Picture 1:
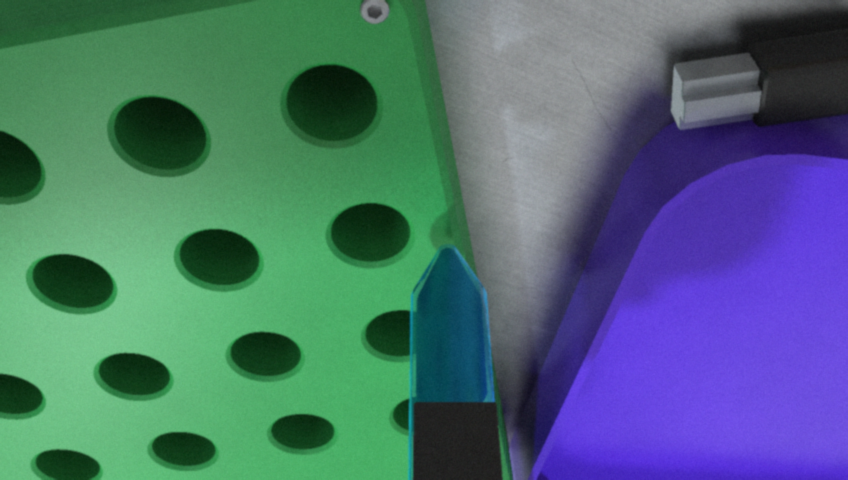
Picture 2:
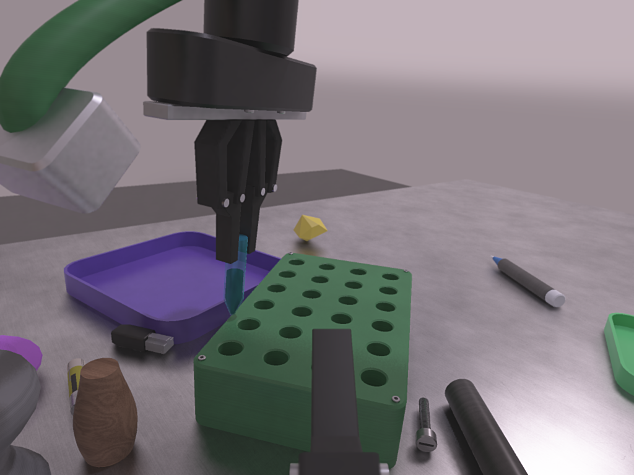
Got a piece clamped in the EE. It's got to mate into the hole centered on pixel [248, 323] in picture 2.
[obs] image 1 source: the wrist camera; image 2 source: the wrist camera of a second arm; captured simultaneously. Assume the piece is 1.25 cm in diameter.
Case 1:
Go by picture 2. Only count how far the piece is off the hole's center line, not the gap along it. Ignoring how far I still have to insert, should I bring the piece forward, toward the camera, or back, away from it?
I should bring it forward.
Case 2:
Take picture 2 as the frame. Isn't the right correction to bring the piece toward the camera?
Yes
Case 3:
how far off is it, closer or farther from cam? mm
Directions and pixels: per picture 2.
farther, 9 mm
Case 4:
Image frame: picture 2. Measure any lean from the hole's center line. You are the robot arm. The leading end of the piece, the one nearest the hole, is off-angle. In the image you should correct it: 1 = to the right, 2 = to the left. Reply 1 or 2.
1
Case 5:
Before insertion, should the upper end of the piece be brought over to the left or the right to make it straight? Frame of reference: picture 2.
left
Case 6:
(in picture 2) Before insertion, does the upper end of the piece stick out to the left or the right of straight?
right
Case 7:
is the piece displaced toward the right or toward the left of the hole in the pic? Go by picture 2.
toward the left
